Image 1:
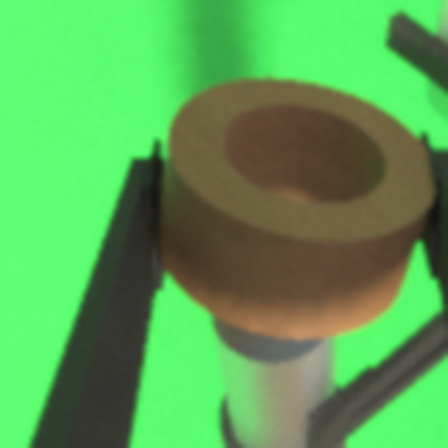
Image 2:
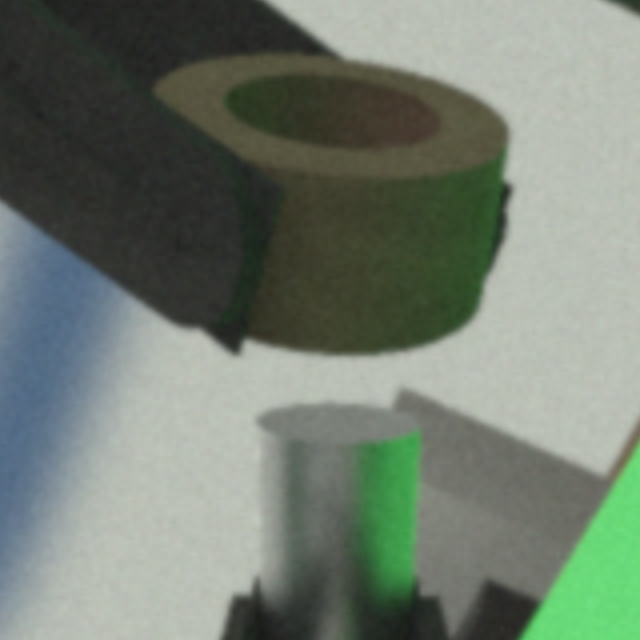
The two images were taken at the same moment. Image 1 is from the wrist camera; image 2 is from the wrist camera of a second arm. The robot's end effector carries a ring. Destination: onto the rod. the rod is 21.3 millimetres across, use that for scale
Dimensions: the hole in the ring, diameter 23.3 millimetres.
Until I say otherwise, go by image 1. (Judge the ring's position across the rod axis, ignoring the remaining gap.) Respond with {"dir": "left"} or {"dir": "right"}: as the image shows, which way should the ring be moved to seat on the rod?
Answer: {"dir": "left"}
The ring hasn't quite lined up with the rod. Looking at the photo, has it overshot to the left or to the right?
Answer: It has overshot to the right.
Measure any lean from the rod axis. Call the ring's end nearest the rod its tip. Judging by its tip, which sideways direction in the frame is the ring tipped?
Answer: Left
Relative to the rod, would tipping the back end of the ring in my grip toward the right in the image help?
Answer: No
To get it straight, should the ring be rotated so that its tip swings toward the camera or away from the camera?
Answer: Away from the camera
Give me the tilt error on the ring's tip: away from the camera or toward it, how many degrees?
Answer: Toward the camera, 14°
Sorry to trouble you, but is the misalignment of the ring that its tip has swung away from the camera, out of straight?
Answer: No
